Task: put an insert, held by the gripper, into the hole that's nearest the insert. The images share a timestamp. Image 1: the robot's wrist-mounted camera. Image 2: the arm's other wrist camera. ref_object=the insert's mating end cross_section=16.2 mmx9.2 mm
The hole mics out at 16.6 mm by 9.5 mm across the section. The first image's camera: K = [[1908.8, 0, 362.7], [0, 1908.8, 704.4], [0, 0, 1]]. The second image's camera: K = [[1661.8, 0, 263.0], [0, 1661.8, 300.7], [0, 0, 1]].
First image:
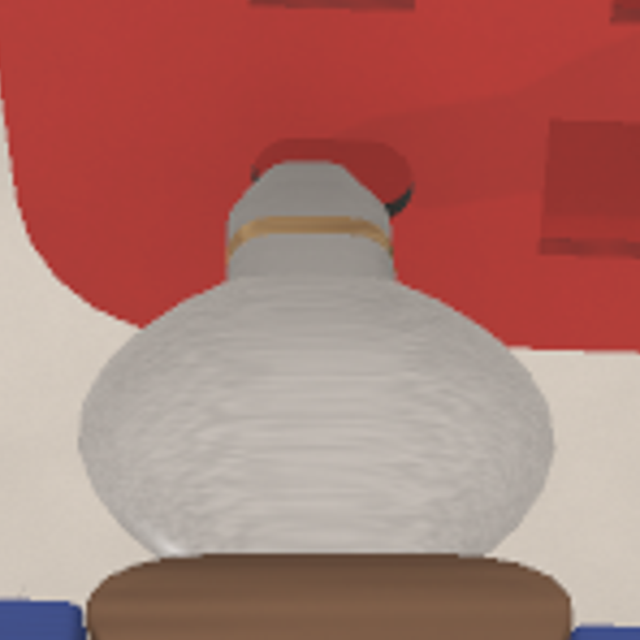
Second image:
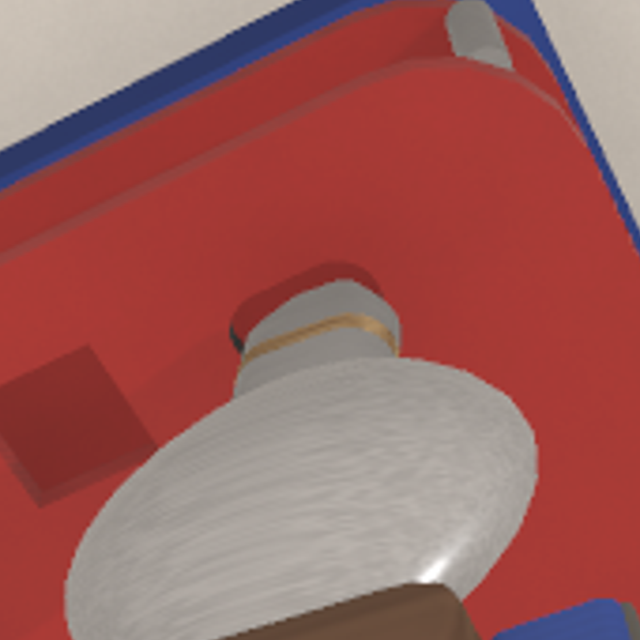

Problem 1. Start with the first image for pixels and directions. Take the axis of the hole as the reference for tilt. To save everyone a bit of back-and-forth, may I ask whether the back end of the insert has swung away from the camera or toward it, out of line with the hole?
Away

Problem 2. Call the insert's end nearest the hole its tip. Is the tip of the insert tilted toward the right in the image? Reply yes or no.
no

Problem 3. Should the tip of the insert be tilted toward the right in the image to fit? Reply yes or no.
yes

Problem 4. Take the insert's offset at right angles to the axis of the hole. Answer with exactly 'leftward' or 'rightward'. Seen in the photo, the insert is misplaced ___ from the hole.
leftward
